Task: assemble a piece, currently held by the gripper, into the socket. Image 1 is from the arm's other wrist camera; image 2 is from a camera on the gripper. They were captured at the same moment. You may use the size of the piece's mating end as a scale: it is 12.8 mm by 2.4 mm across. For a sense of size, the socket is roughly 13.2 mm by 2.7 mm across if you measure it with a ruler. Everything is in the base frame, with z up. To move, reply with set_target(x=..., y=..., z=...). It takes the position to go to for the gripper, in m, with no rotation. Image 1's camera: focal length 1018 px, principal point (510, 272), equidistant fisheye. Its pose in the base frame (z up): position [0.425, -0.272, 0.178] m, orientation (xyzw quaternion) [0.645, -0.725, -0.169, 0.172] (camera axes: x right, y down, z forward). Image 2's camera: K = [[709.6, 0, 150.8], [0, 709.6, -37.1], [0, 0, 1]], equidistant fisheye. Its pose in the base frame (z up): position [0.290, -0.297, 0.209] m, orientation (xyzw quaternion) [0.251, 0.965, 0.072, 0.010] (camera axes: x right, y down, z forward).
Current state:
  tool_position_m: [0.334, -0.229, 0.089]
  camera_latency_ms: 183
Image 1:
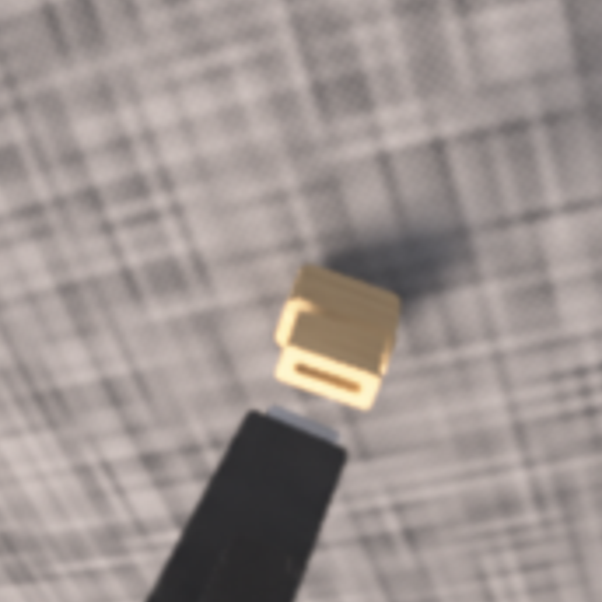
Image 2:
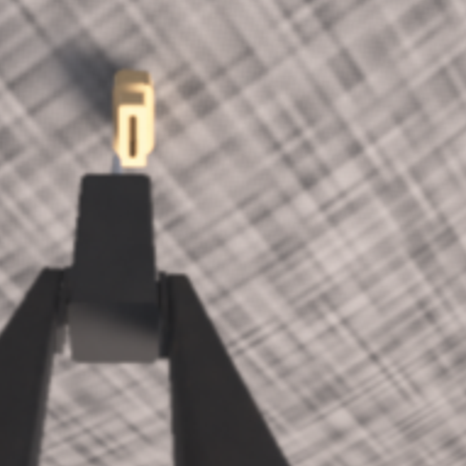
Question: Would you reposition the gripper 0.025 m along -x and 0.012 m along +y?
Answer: set_target(x=0.309, y=-0.217, z=0.089)
